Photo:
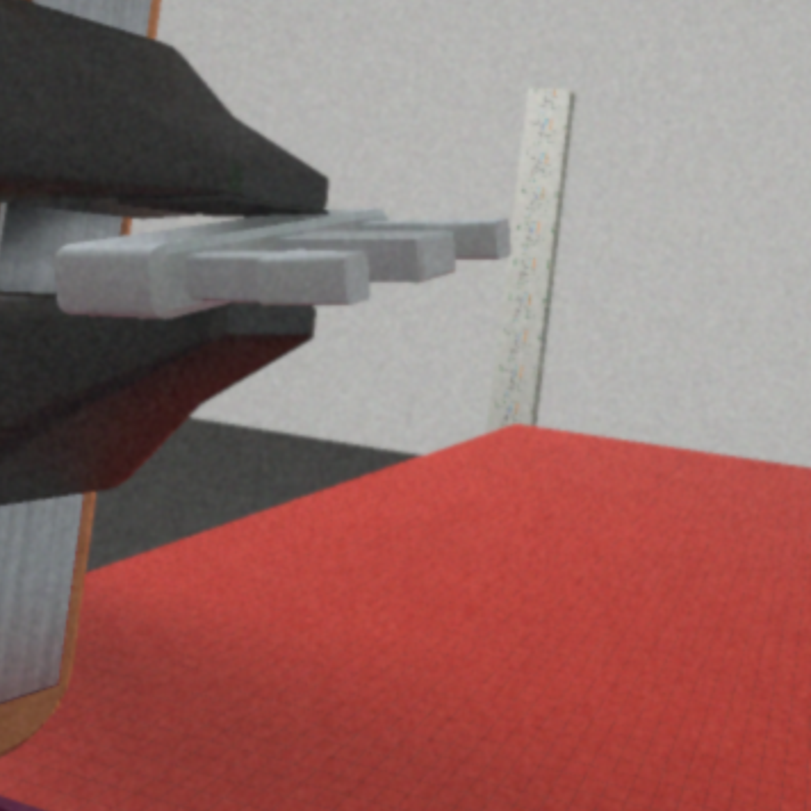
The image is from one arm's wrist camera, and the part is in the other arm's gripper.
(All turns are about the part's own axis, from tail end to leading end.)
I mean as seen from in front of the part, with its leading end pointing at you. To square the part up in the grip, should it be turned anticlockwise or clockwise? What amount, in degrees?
14° clockwise
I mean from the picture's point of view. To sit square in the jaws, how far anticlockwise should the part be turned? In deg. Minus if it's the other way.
-14
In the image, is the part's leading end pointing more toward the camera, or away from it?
toward
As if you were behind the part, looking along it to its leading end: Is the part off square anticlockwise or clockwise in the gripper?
clockwise
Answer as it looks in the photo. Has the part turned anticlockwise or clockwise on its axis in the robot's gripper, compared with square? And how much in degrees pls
14° anticlockwise
